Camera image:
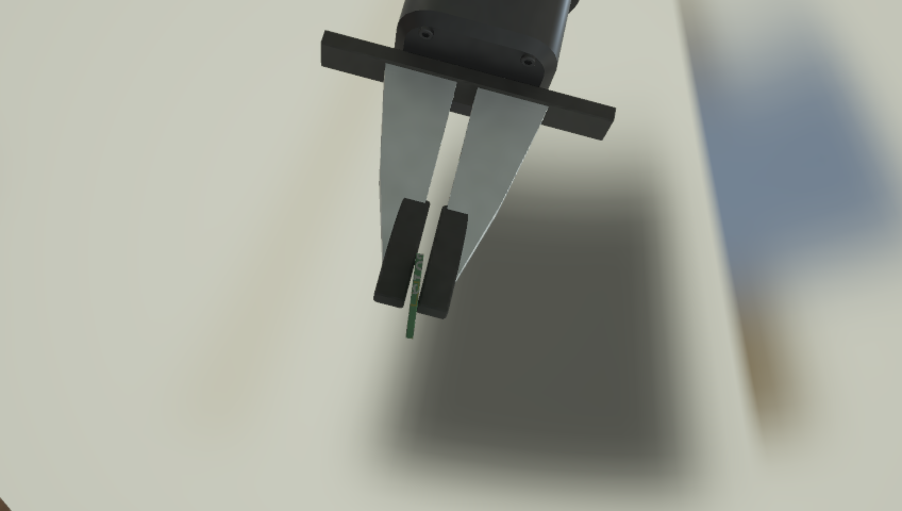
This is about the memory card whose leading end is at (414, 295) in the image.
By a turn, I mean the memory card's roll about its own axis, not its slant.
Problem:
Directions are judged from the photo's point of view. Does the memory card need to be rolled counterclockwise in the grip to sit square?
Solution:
no
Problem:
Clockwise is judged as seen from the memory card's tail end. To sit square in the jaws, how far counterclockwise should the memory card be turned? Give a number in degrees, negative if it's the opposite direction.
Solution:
7
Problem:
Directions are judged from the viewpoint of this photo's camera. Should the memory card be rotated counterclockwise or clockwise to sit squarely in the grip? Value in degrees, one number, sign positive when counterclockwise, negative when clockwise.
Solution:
-7
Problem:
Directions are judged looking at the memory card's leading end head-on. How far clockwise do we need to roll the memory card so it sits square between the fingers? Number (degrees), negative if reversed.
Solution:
7
